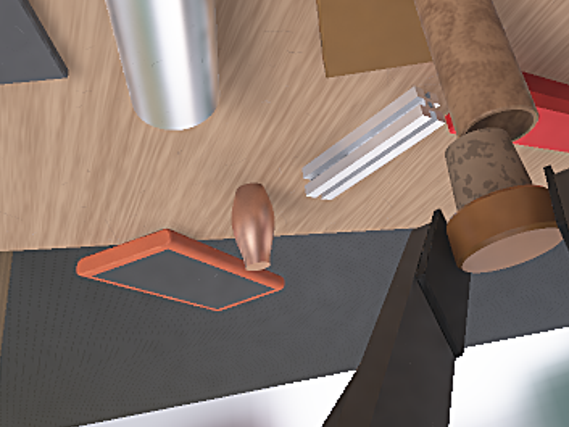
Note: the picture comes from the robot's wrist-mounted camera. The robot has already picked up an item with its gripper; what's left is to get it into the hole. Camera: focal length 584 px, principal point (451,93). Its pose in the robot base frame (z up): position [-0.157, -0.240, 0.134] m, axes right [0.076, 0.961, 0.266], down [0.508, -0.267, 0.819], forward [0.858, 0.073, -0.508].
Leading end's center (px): (477,145)
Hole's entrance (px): (499,129)
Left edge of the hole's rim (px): (464,141)
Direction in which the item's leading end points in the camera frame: [-0.28, -0.81, 0.51]
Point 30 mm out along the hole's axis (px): (537,236)
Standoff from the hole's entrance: 6 mm
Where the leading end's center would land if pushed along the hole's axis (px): (469,124)
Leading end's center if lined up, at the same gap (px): (506,150)
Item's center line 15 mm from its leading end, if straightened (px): (495,201)
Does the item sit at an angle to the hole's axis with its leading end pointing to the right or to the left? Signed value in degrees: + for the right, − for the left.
-0.7
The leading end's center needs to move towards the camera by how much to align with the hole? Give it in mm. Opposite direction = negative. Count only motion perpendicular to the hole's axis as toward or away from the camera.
-8
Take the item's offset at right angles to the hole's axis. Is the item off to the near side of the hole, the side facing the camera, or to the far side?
near
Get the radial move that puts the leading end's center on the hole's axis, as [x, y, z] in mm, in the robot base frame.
[7.5, 7.7, 0.0]
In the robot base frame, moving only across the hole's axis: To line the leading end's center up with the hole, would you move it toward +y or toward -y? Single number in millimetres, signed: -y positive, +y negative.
-8
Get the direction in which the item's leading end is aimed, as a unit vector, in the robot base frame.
[0.01, -0.01, -1.00]
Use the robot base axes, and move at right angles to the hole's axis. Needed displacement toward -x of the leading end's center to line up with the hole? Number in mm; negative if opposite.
-8
